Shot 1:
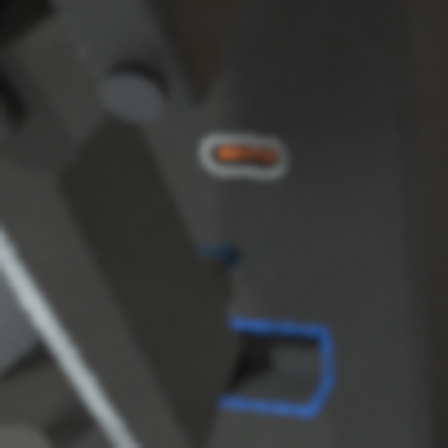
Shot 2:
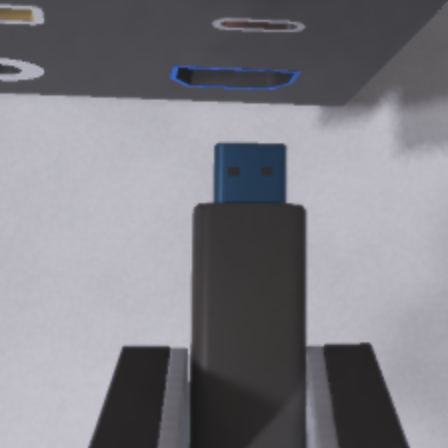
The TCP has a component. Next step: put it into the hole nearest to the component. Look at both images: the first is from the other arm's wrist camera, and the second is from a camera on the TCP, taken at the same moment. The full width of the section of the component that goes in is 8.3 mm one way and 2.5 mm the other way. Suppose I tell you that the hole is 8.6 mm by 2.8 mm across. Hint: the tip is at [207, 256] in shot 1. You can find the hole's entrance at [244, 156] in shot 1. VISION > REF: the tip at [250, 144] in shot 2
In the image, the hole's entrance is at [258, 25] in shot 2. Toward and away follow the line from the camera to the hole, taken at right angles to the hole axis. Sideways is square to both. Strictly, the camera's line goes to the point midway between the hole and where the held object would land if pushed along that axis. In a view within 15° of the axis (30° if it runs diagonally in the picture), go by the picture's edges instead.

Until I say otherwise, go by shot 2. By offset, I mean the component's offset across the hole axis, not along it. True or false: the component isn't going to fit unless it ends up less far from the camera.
True
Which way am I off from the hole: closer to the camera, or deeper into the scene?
Deeper into the scene.
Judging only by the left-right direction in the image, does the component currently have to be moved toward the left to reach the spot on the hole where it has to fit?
No
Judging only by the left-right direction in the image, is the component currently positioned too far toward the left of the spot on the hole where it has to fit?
Yes
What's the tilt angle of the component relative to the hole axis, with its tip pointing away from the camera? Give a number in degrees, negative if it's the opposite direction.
0.0
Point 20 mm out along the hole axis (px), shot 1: [167, 222]
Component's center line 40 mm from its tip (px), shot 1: [28, 420]
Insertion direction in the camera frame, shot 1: [0.40, -0.45, 0.80]
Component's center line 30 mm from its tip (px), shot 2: [248, 411]
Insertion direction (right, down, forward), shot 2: [0.01, -0.98, 0.22]
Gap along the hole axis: 12 mm
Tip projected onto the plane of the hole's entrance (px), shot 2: [251, 41]
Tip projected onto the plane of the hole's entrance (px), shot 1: [251, 215]
